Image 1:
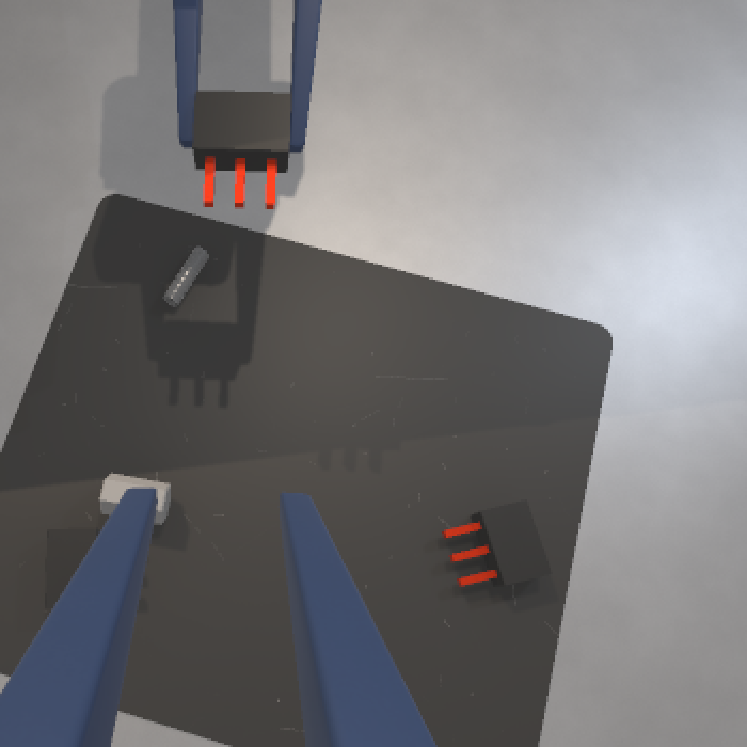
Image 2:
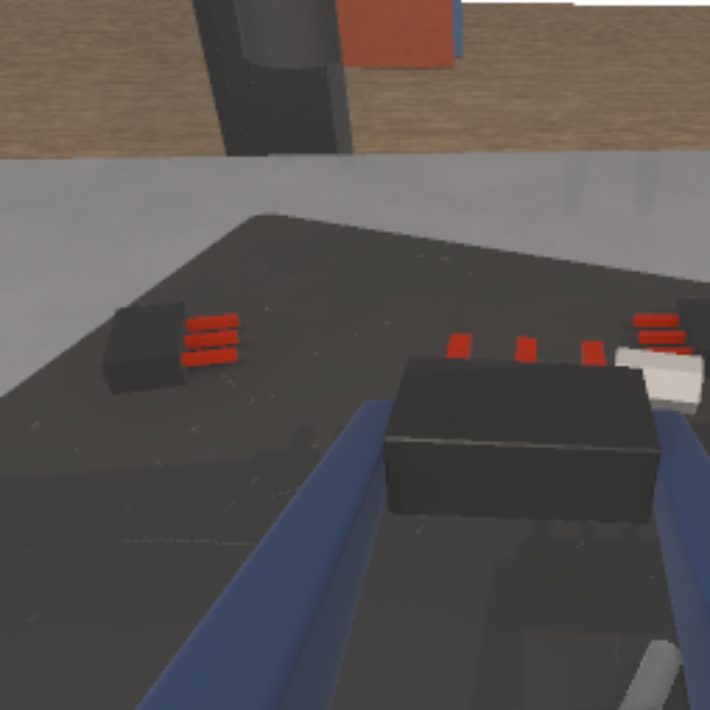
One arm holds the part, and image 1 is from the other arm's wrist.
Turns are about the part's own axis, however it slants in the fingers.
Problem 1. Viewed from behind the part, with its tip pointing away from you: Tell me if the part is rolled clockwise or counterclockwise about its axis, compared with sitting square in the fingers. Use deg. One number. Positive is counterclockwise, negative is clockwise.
-1
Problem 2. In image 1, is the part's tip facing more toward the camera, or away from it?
Toward
